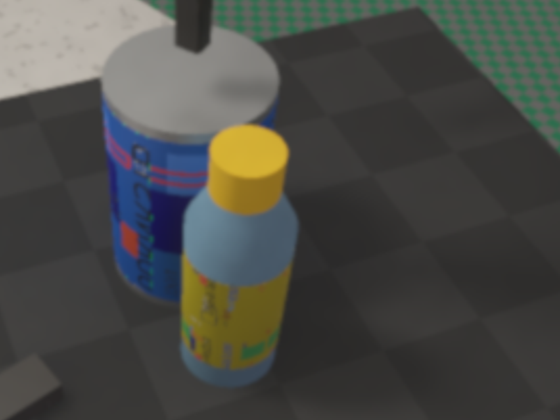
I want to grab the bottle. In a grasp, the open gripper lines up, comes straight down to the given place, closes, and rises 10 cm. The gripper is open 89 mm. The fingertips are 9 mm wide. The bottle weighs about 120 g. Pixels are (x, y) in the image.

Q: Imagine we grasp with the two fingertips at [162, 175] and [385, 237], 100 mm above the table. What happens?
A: It's held firmly, and lifts cleanly.
